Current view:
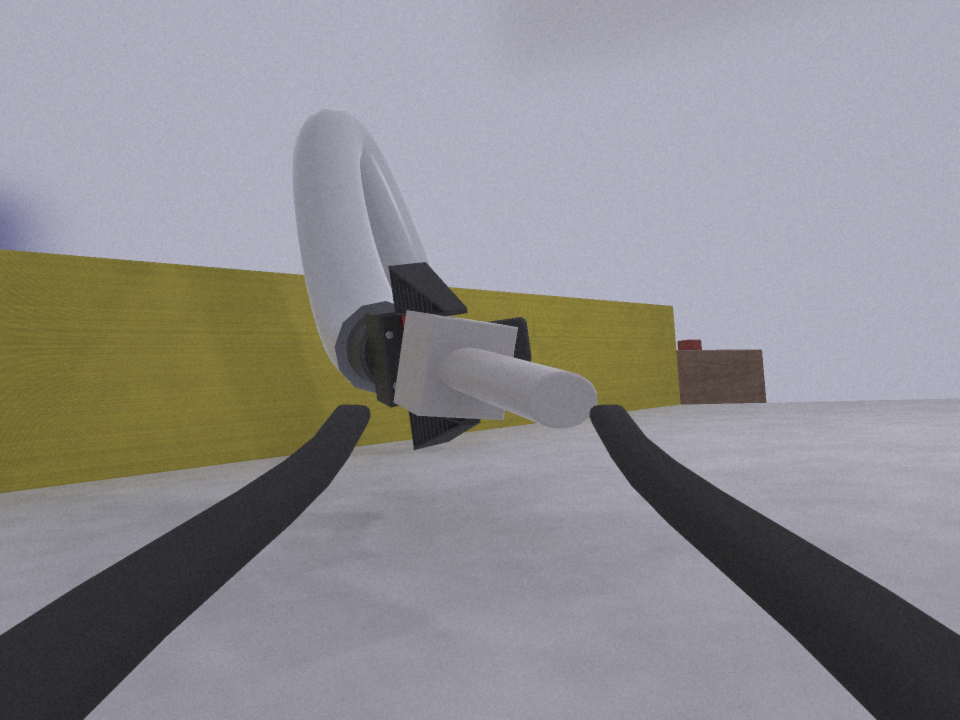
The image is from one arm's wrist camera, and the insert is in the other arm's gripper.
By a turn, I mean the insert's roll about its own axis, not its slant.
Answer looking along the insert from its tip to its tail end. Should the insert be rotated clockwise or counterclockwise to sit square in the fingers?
counterclockwise
